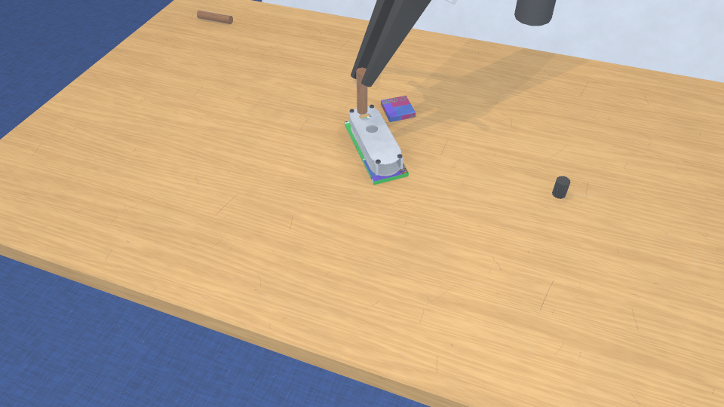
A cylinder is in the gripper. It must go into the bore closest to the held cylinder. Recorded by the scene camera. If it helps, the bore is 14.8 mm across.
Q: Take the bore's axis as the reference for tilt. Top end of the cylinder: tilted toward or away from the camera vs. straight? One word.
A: toward
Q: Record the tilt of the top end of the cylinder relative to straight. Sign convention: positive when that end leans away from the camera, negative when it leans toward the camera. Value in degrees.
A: -4°
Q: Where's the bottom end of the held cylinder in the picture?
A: x=362, y=110
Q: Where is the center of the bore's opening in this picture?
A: x=365, y=116
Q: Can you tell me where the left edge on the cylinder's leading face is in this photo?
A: x=356, y=110
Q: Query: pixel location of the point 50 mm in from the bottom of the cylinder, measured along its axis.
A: x=362, y=77
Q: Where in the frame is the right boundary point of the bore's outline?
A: x=371, y=116
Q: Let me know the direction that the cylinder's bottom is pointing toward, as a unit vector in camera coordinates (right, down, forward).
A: [0.00, 0.63, 0.78]
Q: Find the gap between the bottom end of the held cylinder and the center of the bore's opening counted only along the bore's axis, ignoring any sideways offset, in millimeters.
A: 11.0 mm
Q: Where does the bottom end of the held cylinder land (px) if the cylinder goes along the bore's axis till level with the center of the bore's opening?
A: x=362, y=117
